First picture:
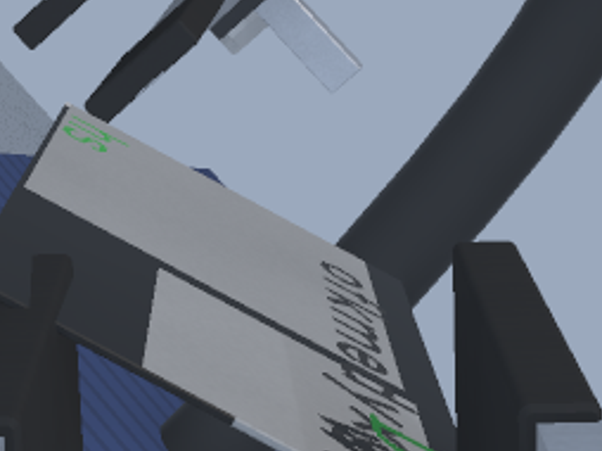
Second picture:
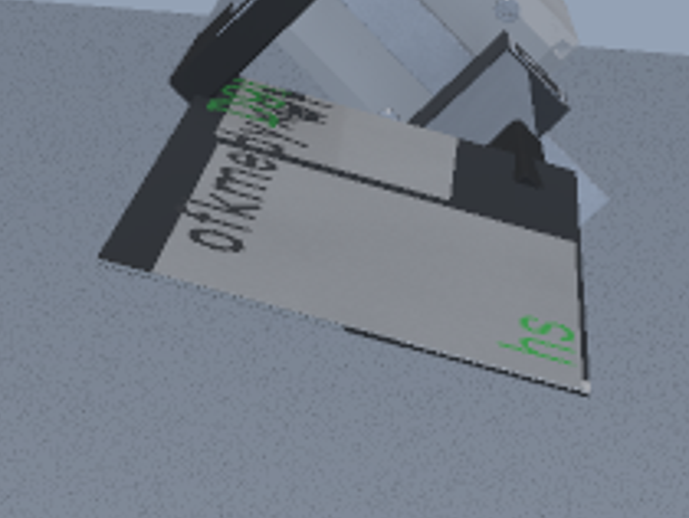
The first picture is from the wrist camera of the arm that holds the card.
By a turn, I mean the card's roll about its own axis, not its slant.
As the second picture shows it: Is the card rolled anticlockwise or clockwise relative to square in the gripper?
Anticlockwise
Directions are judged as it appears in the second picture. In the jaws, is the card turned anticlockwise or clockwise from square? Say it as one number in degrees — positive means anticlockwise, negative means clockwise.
31
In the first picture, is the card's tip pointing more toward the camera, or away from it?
Away
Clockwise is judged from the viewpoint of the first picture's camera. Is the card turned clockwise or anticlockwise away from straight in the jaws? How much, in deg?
Clockwise, 31 degrees
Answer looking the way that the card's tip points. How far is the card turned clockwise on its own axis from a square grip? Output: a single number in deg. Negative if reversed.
31
